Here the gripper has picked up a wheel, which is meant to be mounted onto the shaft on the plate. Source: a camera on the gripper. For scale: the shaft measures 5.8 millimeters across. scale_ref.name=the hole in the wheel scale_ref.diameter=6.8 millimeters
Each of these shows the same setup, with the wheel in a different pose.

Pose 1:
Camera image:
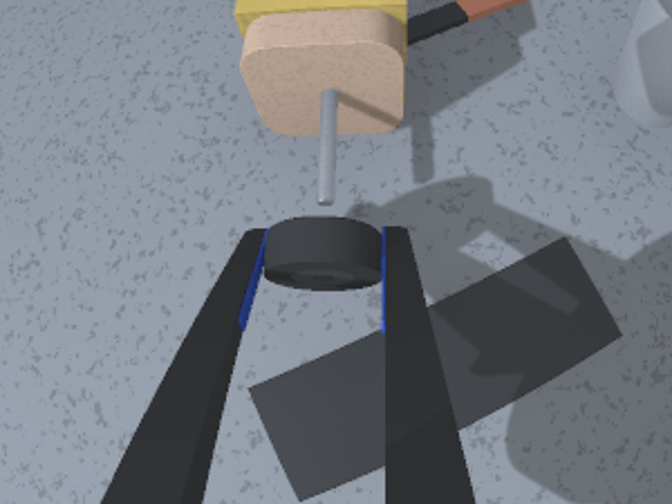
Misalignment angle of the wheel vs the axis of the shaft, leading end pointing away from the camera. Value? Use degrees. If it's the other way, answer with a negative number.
0
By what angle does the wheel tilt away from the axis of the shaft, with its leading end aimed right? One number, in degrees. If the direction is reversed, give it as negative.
0
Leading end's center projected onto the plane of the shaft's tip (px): (325, 203)
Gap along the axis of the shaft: 10.5 mm

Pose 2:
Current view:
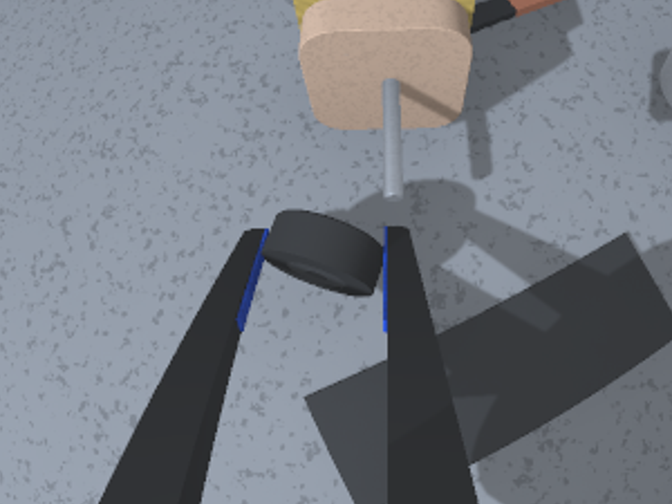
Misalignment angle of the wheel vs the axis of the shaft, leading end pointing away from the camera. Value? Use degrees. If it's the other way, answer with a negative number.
-1
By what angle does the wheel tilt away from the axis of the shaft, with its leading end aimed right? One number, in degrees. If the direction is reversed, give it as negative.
18
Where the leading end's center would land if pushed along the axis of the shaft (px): (331, 210)
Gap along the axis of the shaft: 8.1 mm

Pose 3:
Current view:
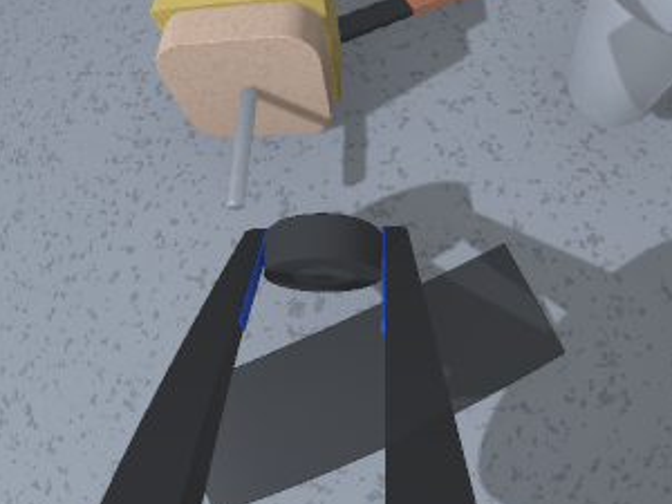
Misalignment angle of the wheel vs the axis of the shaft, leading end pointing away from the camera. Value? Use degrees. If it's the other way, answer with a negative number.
2
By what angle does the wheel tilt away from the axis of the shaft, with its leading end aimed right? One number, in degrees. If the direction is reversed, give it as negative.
-1
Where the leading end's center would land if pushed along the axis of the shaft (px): (324, 218)
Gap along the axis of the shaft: 5.4 mm

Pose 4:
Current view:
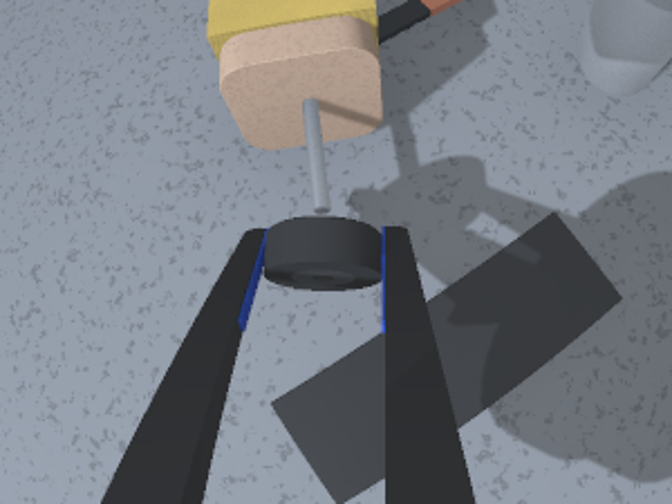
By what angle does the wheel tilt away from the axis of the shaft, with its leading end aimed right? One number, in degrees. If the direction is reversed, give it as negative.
8
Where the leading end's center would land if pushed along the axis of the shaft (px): (320, 207)
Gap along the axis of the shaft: 9.3 mm

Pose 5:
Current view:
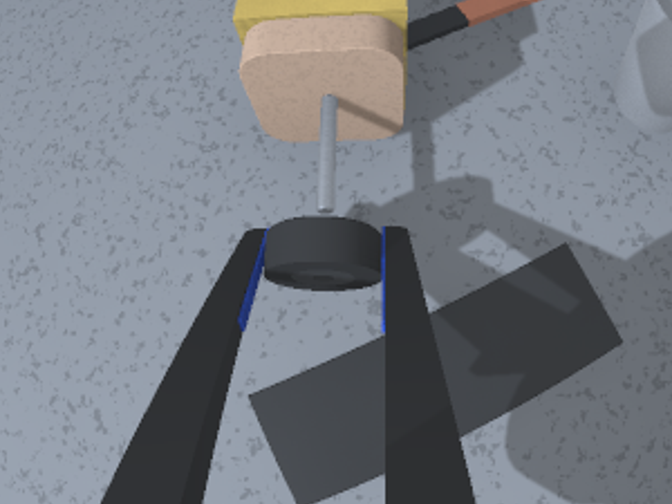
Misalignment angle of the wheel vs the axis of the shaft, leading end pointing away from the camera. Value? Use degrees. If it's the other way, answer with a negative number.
0
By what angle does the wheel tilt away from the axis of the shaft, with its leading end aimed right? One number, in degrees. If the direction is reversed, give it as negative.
0
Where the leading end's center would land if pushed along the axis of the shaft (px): (324, 211)
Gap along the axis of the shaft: 7.9 mm

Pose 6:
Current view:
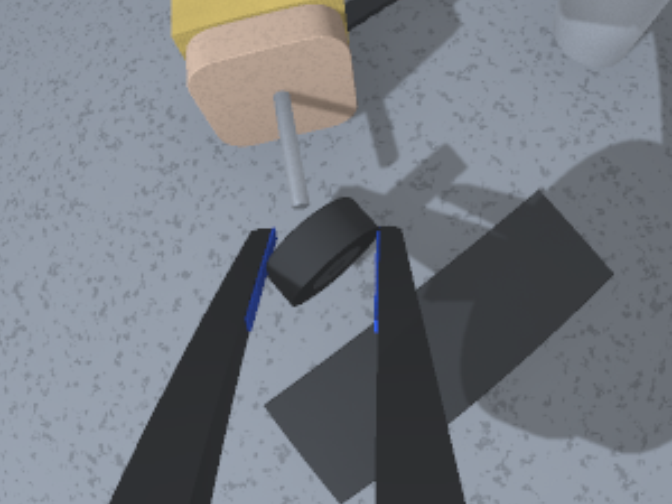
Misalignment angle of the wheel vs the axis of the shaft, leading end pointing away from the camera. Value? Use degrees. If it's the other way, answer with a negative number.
-2
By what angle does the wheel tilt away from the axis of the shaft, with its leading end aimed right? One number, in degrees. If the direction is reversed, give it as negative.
-29
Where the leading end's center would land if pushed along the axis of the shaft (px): (302, 208)
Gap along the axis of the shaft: 9.0 mm

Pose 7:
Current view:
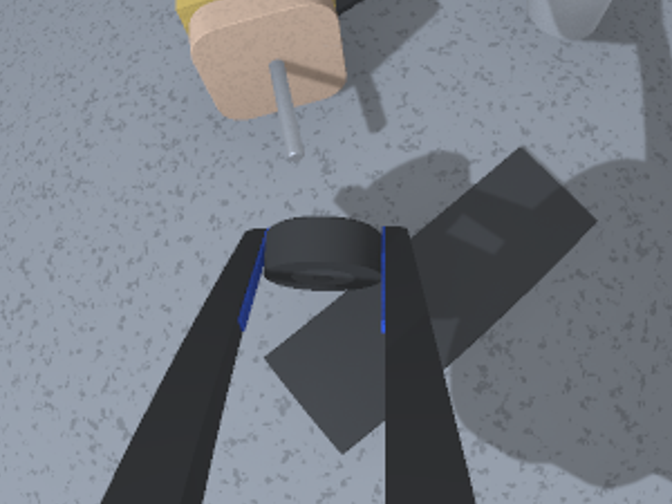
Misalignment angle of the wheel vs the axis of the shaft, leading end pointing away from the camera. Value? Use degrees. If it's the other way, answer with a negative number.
-2
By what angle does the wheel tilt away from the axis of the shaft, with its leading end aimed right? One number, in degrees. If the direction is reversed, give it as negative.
15
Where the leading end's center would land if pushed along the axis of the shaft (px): (304, 153)
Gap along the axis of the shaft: 29.8 mm

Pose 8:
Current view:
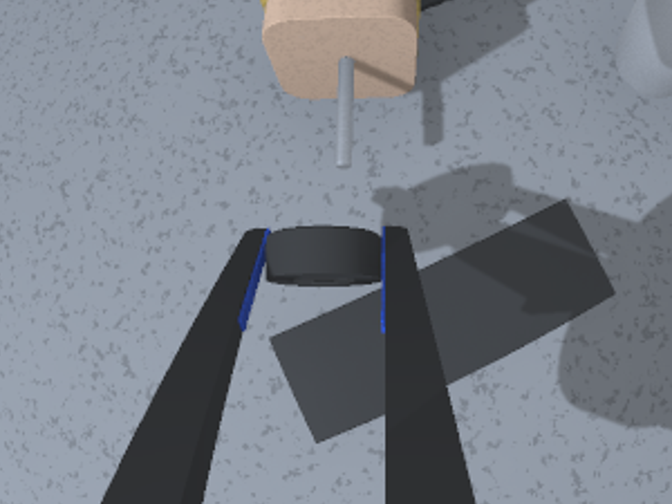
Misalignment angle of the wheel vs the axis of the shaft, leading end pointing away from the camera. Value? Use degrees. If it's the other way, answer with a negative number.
-1
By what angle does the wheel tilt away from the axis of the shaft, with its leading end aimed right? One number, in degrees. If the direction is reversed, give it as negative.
-1
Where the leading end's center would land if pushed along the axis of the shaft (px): (326, 157)
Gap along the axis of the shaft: 26.1 mm
